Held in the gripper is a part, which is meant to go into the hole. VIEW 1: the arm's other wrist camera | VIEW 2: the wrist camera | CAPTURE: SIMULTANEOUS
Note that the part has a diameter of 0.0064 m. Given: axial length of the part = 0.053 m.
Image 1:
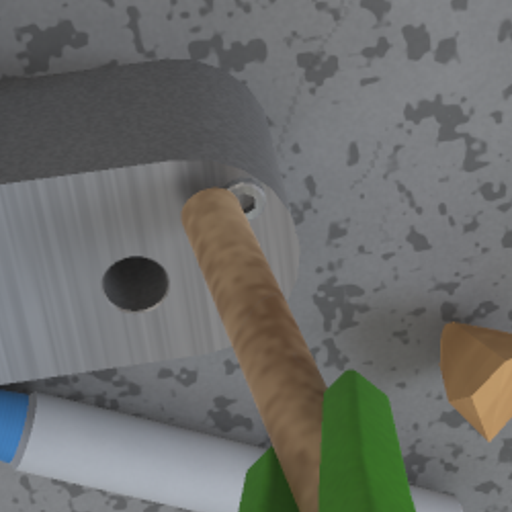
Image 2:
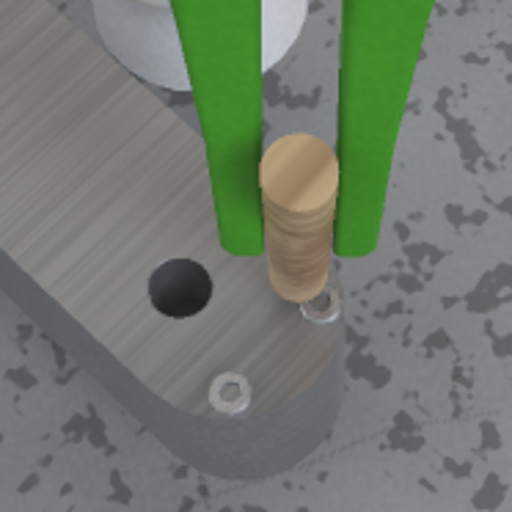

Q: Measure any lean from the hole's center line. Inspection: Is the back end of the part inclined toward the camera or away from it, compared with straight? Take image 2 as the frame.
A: The back end is inclined 12° toward the camera.
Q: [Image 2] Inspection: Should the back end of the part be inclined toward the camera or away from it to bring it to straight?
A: The back end should be inclined 12° away from the camera.
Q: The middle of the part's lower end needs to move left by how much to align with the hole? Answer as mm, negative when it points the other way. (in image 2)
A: 13.0
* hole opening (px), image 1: (135, 285)
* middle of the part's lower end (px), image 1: (210, 213)
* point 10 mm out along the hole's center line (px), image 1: (138, 337)
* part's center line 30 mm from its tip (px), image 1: (296, 408)
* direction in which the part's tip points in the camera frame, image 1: [-0.30, -0.60, 0.74]
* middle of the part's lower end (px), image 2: (298, 273)
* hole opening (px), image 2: (180, 287)
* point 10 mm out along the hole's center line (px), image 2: (171, 254)
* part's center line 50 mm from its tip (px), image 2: (299, 179)
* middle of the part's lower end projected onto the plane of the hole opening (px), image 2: (298, 282)
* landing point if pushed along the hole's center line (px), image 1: (208, 199)
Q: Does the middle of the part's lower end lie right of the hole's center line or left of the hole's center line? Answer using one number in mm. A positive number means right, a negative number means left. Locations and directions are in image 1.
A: 8.7
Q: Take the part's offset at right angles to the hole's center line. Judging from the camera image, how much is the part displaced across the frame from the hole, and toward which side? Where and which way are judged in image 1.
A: 8.7 mm toward the right
